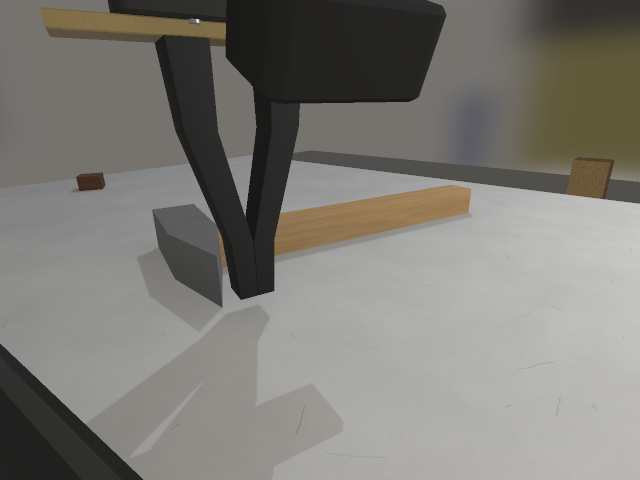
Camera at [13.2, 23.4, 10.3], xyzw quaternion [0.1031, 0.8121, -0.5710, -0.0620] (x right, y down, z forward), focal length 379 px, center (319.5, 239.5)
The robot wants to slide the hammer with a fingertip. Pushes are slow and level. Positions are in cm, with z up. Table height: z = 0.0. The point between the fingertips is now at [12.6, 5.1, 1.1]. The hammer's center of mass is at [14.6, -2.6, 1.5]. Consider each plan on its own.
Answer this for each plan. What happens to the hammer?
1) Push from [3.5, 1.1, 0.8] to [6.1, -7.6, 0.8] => It slides, and turns counterclockwise by about 25° (seen from above).
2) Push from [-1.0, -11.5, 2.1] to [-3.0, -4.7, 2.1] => It slides, and turns clockwise by about 15° (seen from above).
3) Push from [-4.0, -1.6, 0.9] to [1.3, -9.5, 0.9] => It slides, and turns counterclockwise by about 20° (seen from above).
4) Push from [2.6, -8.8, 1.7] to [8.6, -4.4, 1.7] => It slides, and turns clockwise by about 15° (seen from above).
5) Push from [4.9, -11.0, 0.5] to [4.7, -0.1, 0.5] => It slides, and turns clockwise by about 35° (seen from above).
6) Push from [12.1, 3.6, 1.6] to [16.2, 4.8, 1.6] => It slides, and turns clockwise by about 20° (seen from above).
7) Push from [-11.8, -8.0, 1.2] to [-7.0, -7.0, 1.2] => It slides along with almost no turn.
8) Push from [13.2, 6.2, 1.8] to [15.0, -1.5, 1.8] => It slides, and turns clockwise by about 15° (seen from above).
